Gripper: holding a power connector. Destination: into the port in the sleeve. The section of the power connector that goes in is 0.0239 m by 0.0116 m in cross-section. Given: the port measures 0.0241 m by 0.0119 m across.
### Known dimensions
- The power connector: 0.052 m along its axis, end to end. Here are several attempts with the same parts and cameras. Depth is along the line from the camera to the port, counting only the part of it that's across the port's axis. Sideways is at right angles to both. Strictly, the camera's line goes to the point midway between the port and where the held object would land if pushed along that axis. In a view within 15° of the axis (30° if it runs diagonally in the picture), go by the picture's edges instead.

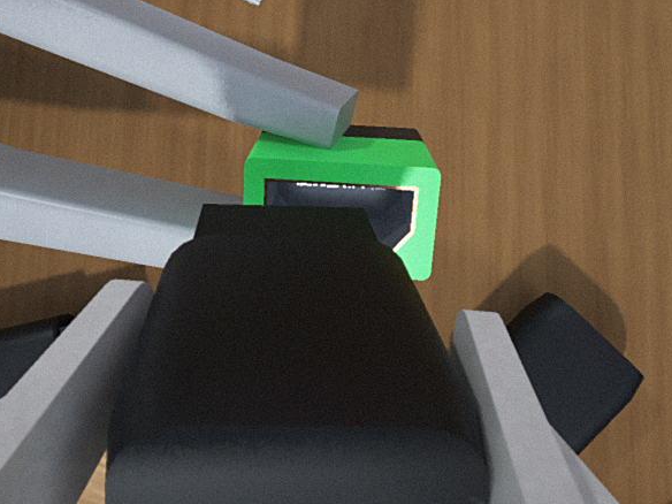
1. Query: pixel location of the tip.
(282,241)

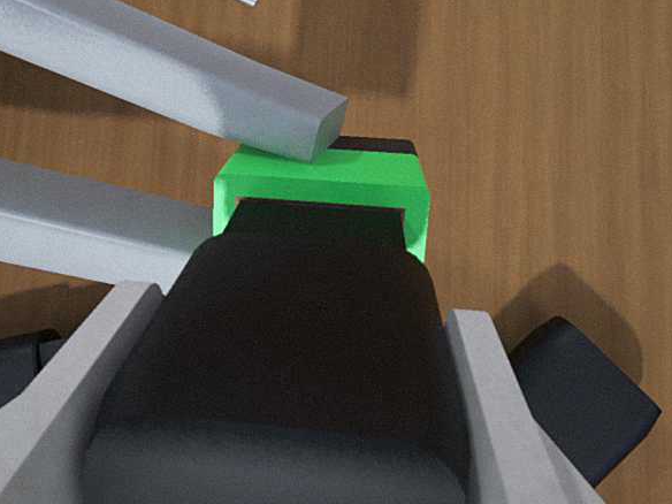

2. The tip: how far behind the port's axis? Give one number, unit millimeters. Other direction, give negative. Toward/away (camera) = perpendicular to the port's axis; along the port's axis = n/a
0.0

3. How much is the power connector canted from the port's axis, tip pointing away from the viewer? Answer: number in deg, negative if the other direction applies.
0

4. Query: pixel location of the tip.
(317,242)

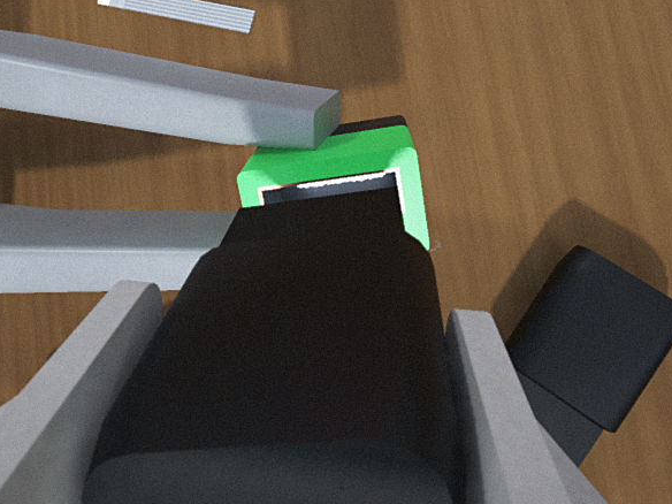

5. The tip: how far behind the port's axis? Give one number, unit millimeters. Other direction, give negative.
-3.2

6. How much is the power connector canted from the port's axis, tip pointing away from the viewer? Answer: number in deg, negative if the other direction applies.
-4

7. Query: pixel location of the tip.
(324,232)

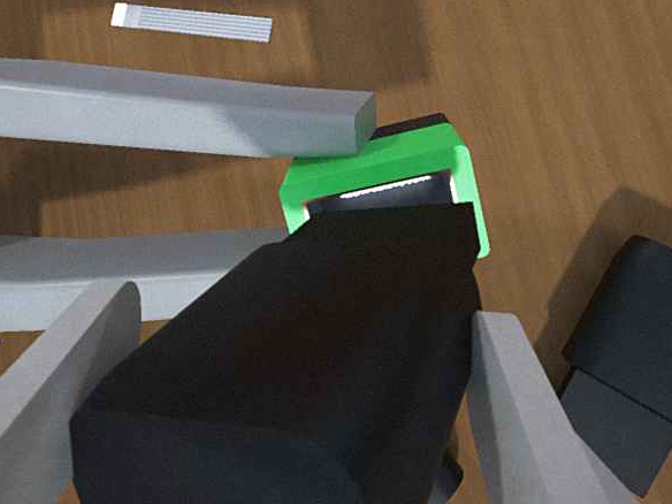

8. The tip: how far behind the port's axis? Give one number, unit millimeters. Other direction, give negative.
-1.3

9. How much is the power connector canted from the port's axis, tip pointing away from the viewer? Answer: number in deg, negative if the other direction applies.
-1

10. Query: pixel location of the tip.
(397,243)

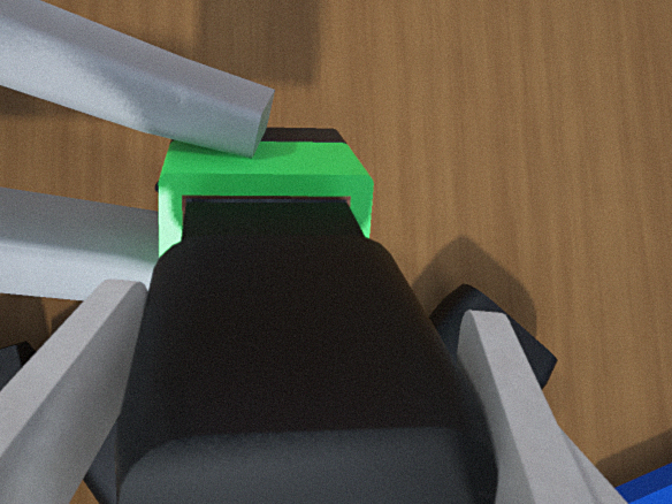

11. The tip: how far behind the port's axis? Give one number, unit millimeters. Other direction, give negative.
0.1

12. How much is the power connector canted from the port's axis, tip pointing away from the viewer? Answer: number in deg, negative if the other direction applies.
0

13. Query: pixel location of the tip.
(266,238)

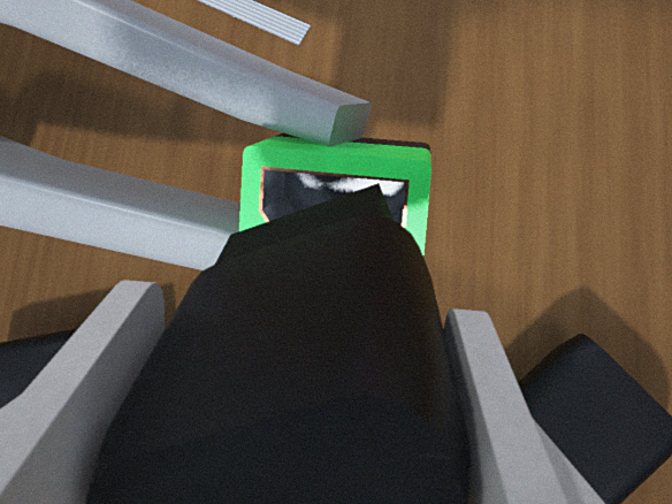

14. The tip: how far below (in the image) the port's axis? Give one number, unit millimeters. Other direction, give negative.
2.3

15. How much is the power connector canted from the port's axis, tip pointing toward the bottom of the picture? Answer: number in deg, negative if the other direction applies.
-8

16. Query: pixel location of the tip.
(317,242)

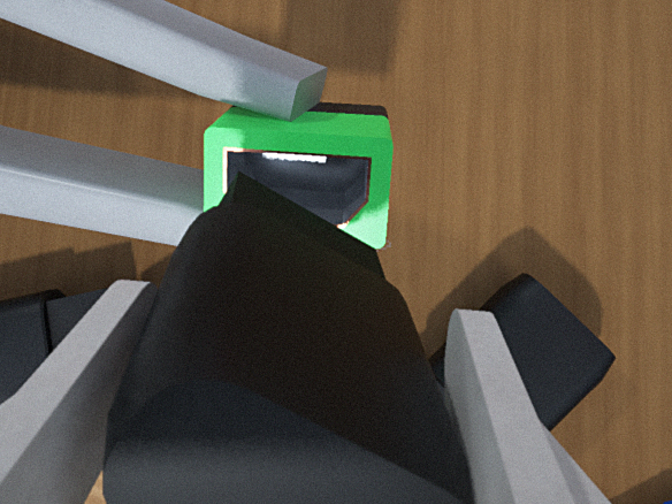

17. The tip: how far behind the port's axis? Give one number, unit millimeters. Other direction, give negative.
3.3

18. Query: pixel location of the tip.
(288,240)

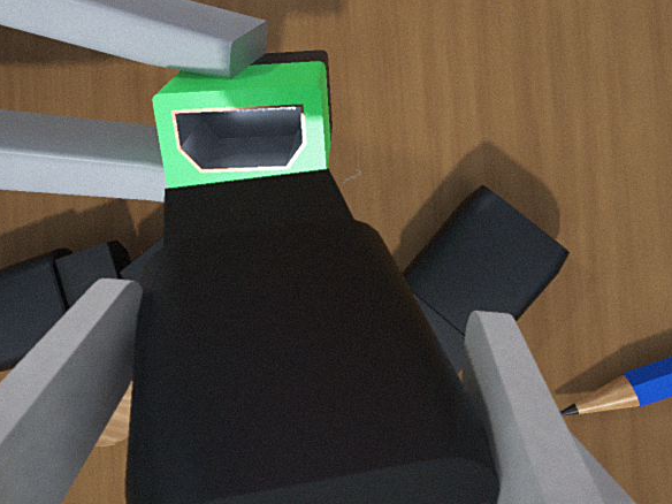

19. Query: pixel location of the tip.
(250,211)
